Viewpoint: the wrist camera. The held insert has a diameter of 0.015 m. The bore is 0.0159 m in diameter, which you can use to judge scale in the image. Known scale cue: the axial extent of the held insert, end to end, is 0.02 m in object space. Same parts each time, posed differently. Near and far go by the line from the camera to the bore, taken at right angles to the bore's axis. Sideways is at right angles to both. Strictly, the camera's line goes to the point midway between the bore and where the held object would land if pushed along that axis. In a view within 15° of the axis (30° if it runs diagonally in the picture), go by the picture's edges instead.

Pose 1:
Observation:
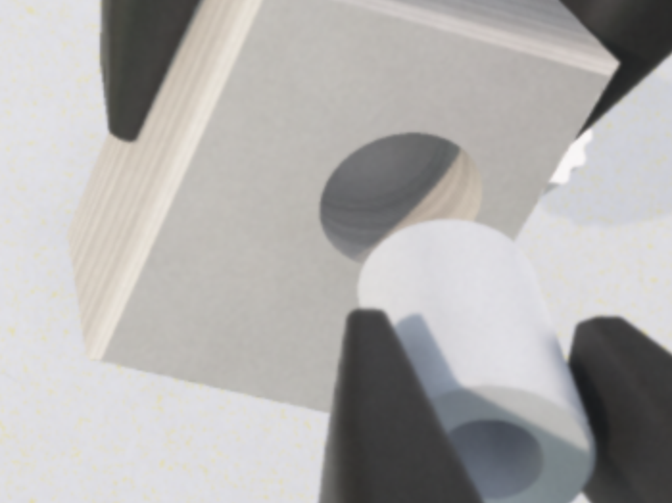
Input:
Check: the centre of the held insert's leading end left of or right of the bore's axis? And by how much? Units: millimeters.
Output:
0.2 mm left

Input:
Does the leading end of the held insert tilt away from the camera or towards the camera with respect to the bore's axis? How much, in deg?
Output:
7 degrees away

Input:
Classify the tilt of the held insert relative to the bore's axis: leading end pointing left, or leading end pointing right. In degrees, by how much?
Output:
9 degrees right

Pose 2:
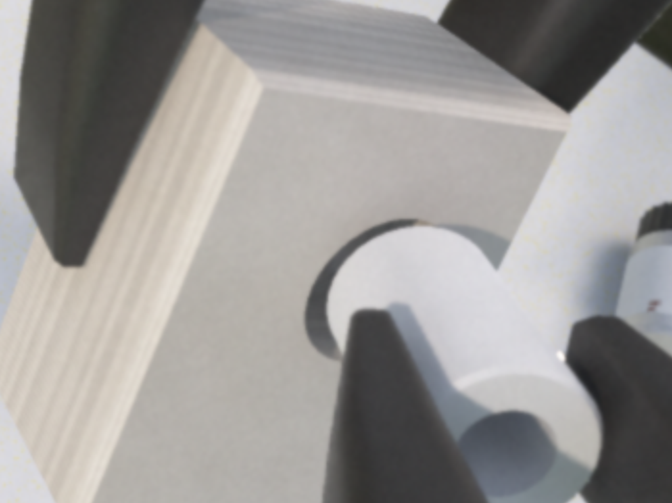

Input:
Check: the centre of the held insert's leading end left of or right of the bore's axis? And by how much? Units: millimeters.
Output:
1.4 mm right

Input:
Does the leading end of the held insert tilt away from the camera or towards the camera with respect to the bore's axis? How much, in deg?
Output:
16 degrees away

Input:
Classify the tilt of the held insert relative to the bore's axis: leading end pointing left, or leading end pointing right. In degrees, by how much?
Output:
9 degrees right

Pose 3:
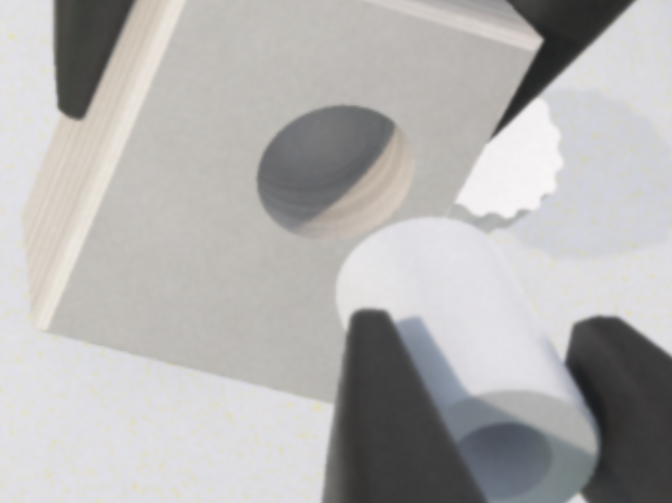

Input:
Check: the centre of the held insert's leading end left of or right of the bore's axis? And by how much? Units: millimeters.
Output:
2.1 mm right

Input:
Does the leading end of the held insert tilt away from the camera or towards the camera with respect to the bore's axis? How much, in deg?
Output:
1 degree towards

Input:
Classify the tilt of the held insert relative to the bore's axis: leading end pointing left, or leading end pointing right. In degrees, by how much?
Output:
3 degrees right

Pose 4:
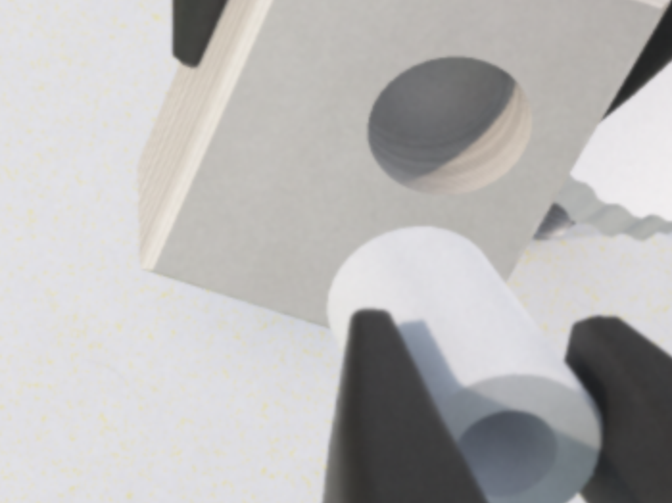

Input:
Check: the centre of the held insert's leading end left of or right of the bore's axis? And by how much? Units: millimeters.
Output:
8.9 mm left

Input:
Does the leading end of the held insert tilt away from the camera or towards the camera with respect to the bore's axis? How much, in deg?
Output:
1 degree away

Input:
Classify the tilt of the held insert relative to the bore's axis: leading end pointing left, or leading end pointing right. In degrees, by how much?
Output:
9 degrees left

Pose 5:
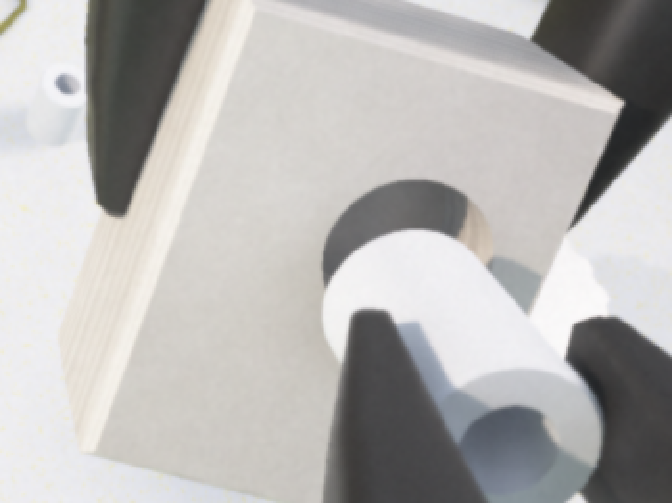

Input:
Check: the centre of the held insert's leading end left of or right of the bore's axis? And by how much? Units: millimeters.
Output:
2.7 mm left

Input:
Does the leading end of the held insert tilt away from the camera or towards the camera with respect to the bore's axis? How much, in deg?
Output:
3 degrees towards
